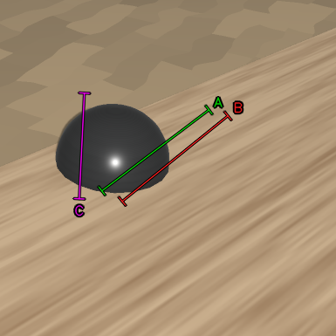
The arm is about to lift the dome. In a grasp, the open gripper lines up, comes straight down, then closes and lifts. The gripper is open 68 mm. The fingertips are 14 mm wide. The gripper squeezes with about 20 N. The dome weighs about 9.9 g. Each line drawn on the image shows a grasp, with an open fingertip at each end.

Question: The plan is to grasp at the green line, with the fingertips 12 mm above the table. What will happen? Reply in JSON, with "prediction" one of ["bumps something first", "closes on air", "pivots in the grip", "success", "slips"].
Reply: {"prediction": "slips"}
